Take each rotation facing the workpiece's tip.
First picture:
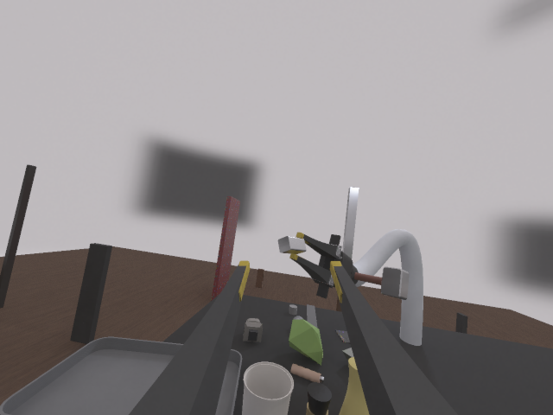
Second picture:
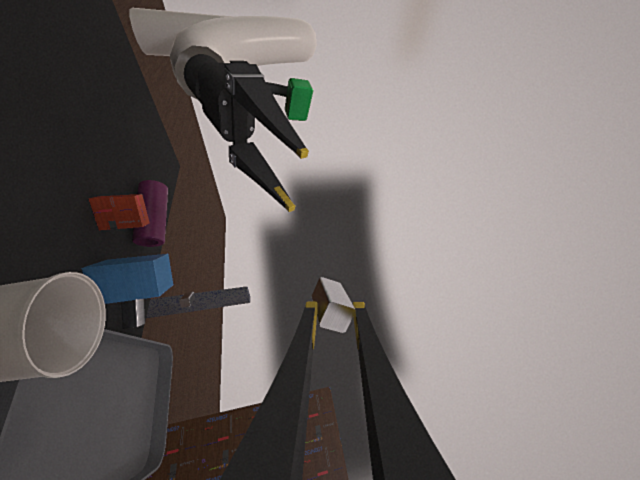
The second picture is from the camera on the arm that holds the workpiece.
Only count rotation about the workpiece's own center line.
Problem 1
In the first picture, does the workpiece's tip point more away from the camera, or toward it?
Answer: Toward
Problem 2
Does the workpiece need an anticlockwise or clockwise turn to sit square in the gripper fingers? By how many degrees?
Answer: Clockwise, 25°
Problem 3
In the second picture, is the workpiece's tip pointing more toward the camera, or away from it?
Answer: Away
